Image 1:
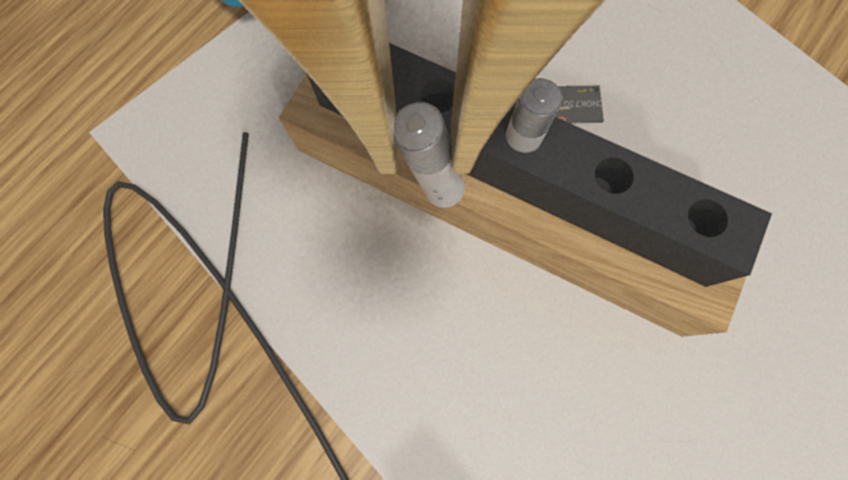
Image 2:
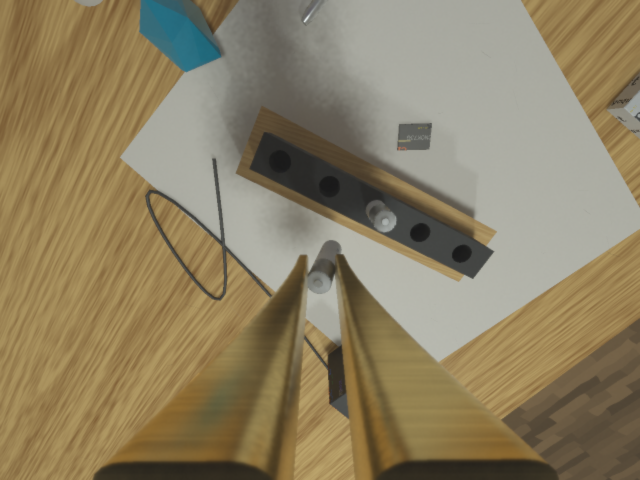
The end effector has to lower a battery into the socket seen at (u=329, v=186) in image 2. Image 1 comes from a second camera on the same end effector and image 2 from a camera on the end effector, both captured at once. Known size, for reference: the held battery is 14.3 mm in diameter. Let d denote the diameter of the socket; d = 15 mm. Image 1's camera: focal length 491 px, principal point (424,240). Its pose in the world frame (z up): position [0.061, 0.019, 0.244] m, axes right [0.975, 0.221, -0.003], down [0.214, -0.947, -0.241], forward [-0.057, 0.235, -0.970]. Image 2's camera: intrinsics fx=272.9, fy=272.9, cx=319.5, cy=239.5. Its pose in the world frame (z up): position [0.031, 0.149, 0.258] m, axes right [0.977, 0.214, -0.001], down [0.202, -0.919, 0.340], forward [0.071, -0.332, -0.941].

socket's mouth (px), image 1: (438,95)
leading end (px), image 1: (445,189)
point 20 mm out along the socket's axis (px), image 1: (440,66)
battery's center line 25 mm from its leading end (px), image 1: (433,162)
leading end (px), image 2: (331,249)
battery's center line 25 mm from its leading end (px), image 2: (326,263)
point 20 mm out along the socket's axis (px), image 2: (330,191)
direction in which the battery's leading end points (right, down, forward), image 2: [0.19, -0.34, 0.92]
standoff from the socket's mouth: 9.5 mm
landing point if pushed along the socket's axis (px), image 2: (331,244)
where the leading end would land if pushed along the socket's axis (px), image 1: (444,197)

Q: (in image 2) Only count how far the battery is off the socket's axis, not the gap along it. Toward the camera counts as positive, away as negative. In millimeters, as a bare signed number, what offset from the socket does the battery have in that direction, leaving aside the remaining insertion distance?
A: -42.7

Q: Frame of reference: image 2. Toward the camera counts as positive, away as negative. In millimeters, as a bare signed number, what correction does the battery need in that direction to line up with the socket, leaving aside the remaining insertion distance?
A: 42.7

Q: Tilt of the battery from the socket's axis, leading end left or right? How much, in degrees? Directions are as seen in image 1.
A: 11° right
